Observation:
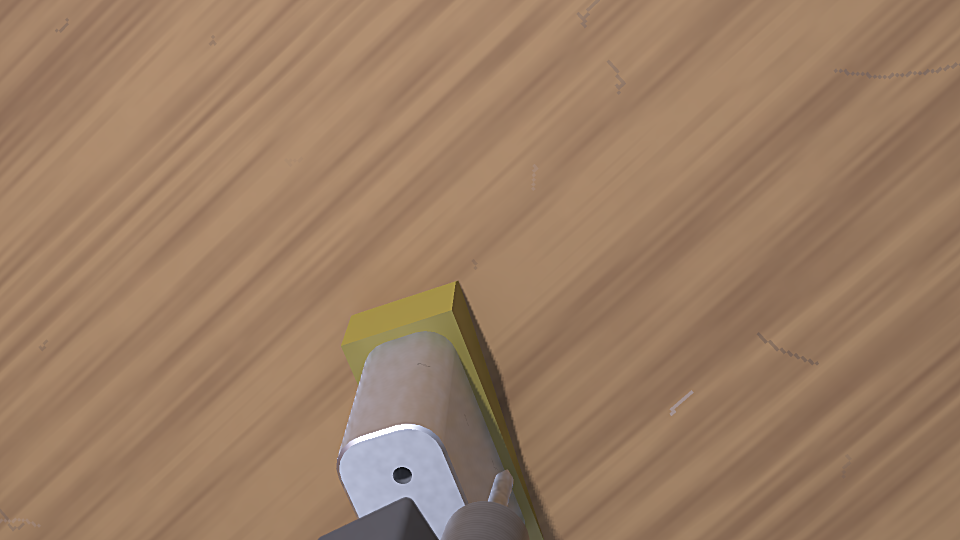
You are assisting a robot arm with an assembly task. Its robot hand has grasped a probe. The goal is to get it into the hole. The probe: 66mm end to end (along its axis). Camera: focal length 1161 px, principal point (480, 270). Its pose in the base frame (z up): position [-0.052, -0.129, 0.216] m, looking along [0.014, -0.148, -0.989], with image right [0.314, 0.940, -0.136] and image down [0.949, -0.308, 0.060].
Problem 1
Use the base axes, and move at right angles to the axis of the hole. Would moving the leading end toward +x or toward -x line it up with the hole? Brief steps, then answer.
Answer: Move to the right ≈ -14.5 mm, along [0.41, 0.90, -0.14]
Move further from the camera ≈ 13.8 mm, along [0.86, -0.43, -0.28]
x: -14.5 × 0.41 + 13.8 × 0.86 = 5.9 mm
So: +x

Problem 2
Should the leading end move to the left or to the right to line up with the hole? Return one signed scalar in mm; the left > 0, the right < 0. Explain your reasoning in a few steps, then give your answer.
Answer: Leading end at (507, 470), hole at (402, 475)
Gap along the axis ≈ 19.0 mm
Pushed straight in, it lands at (508, 404)
Its miss has a component of 97.7 px to the right
Scale that way ≈ 6.73 px/mm
Offset = 97.7 / 6.73 = 14.5 mm
So: 14.5

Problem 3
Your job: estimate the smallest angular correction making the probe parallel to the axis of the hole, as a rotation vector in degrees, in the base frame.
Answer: [-2, 11, 1]

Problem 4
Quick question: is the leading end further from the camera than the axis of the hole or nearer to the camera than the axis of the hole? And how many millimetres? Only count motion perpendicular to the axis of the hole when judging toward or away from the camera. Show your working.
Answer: Leading end at (507, 470), hole at (402, 475)
Gap along the axis ≈ 19.0 mm
Pushed straight in, it lands at (508, 404)
Its miss has a component of 82.1 px nearer to the camera
Scale that way ≈ 5.94 px/mm
Offset = 82.1 / 5.94 = 13.8 mm
So: nearer, 13.8 mm

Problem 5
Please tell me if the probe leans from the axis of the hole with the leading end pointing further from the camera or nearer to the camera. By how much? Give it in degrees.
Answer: further, 9 deg

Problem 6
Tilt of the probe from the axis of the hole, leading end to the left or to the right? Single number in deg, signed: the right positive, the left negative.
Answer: 6

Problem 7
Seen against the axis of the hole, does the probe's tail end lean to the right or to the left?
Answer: left
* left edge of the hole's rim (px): (392, 474)
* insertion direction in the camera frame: [0.03, -0.35, 0.94]
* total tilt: 11 deg
